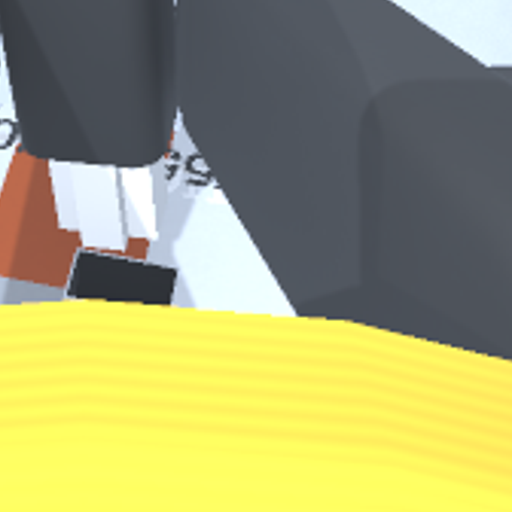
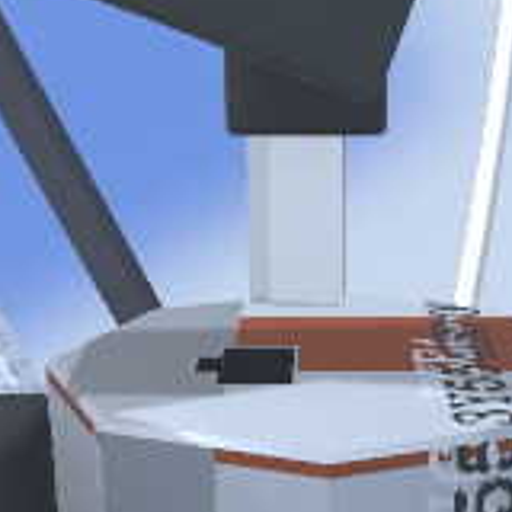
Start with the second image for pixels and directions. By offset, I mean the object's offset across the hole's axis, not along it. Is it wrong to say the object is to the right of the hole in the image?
No
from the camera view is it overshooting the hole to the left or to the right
to the right
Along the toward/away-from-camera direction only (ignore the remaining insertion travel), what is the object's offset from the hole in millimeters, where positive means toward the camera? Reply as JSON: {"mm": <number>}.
{"mm": -2}
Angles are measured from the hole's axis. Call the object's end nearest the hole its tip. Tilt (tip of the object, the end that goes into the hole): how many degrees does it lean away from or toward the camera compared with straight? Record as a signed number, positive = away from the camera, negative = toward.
-8°
